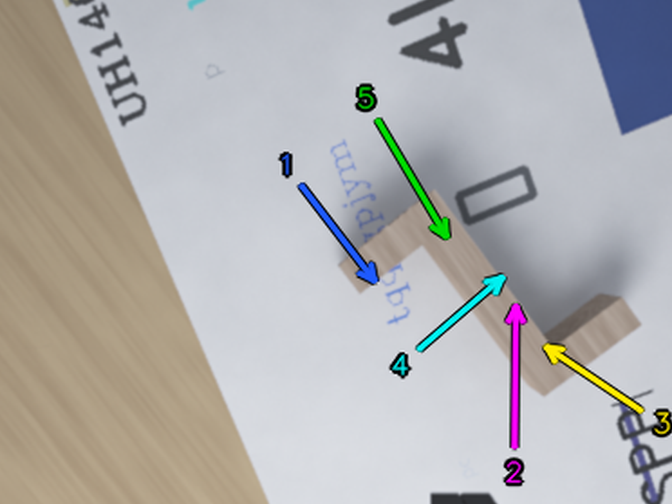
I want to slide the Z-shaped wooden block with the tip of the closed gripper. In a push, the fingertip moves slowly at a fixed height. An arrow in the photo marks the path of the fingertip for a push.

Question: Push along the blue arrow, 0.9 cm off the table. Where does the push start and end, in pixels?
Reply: From [301, 186] to [374, 280]

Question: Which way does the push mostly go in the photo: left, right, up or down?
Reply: down

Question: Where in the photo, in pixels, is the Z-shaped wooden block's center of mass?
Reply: [484, 293]

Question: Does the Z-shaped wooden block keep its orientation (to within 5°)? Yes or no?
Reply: No
